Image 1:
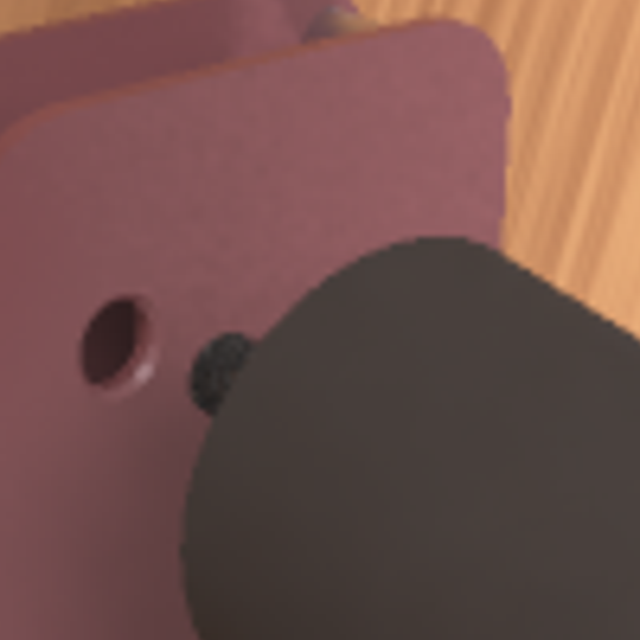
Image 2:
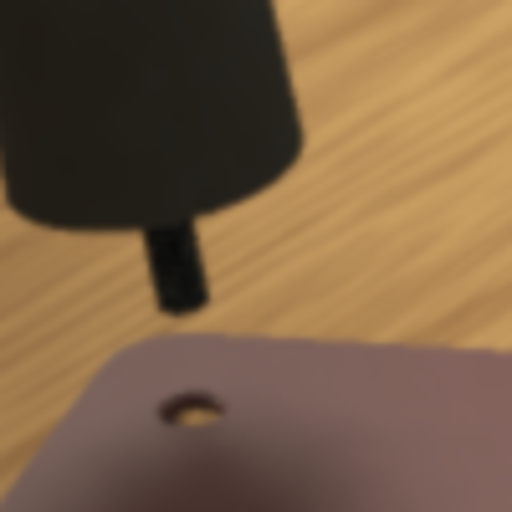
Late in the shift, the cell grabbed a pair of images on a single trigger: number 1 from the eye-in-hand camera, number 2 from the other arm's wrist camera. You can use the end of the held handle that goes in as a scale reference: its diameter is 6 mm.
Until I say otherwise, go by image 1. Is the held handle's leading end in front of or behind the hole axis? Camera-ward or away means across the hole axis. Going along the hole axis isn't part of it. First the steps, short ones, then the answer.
Image 1: tip at (220, 370), hole at (121, 347)
Image 2: tip at (184, 303), hole at (191, 408)
Let g be the gap along the axis, d the offset away from image 1's camera, and s the offset downward in image 1
s ≈ -1.5 mm
In image 1 it looks 6.9 mm out along the axis: 0.69 g + 0.73 d = 6.9
In image 2 it looks 11.3 mm out along the axis: 0.89 g - 0.38 d - 0.27 s = 11.3
Solving: g = 11.6 mm, d = -1.5 mm
=> In front
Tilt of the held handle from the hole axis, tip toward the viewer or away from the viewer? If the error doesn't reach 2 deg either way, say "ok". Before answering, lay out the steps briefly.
If it were straight, the held handle would be seen about 46° from end-on
It's seen about 45° from end-on
Its back end leans 46 - 45 = 1° toward the viewer, so its tip points away from the viewer
=> ok
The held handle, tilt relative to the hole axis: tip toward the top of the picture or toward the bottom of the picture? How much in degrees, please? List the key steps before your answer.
Tip at (220, 370)
30 mm back along its center line: (518, 562)
If it were straight, that would be at (546, 518)
The difference has a component of 51.9 px toward the bottom of the picture
At about 16.69 px/mm, that's 51.9 / 16.69 = 3.1 mm
Its back end leans asin(3.1 / 30) = 6° that way, so its tip points toward the top of the picture
=> Up, 6 deg
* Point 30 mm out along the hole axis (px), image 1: (413, 484)
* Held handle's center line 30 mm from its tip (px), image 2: (131, 49)
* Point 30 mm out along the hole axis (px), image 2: (166, 154)
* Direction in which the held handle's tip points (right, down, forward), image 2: [0.13, 0.89, 0.44]
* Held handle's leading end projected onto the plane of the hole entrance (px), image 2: (193, 399)
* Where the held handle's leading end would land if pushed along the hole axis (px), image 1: (116, 321)
